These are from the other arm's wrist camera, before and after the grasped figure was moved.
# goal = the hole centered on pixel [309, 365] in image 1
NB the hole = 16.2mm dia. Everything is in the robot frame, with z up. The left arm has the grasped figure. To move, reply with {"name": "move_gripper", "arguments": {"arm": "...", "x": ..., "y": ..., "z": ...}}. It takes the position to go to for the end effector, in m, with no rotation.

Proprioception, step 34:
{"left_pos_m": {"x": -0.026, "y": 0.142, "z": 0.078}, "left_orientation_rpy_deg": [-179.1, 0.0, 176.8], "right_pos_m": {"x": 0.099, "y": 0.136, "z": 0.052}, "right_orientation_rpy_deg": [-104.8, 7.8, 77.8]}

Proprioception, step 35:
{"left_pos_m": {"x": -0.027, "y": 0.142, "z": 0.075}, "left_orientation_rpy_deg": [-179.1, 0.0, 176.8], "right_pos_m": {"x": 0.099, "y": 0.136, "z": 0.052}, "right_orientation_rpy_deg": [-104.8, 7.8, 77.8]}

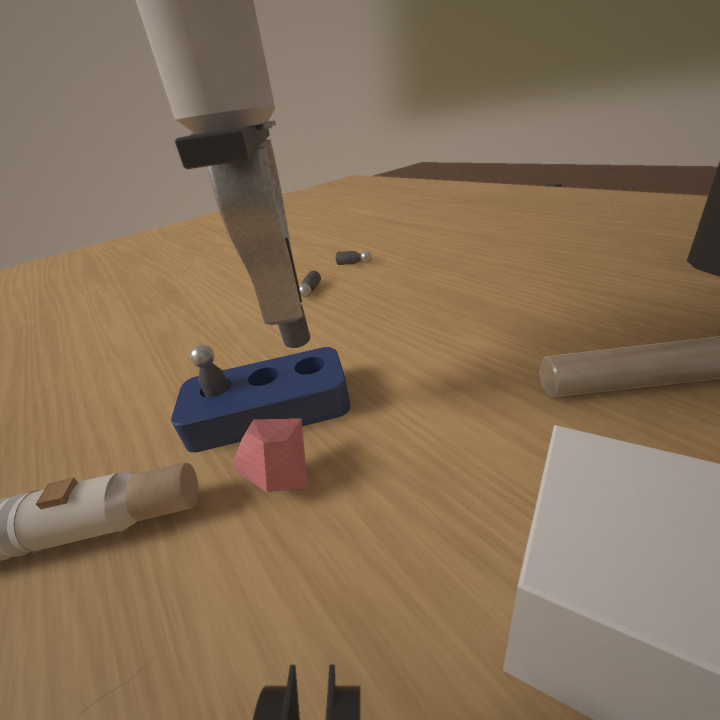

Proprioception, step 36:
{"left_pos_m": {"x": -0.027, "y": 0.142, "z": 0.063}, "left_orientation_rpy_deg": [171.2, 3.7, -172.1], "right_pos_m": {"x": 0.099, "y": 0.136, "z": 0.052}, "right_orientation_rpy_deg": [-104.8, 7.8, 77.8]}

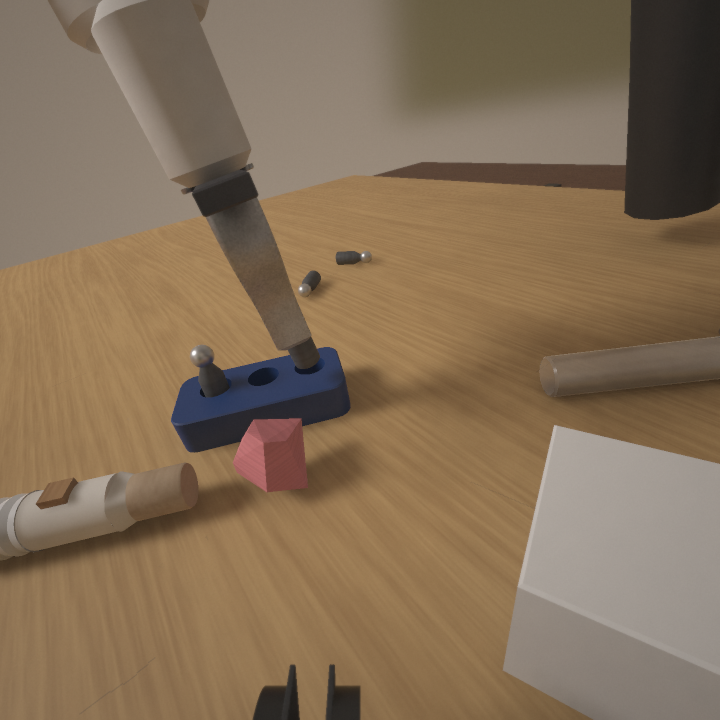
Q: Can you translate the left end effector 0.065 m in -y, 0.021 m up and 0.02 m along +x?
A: {"name": "move_gripper", "arguments": {"arm": "left", "x": -0.007, "y": 0.077, "z": 0.084}}
